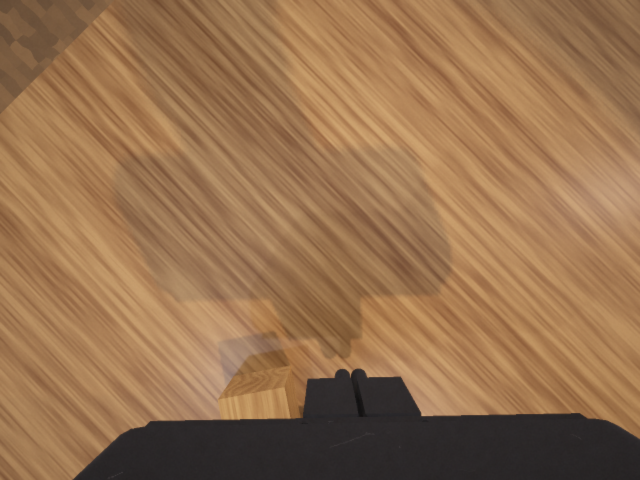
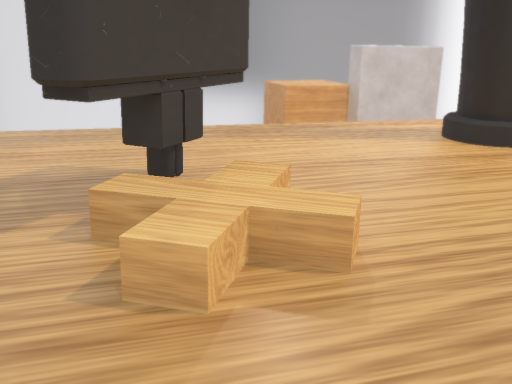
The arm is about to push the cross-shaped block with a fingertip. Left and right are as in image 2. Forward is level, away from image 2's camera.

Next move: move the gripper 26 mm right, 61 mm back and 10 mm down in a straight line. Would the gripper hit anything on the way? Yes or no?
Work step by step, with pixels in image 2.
Path of the gripper's tip: (165, 176) to (206, 237)
Height above the table: 15 mm to 5 mm
After 19 mm, a finger hits the cross-shaped block at (175, 178).
Answer: Yes
